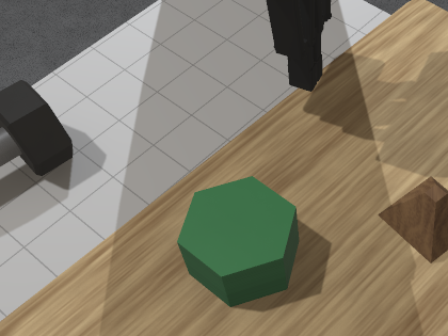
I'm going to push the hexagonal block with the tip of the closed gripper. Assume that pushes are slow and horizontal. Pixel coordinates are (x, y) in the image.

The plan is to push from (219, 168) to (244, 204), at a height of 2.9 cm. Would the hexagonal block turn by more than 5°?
Yes
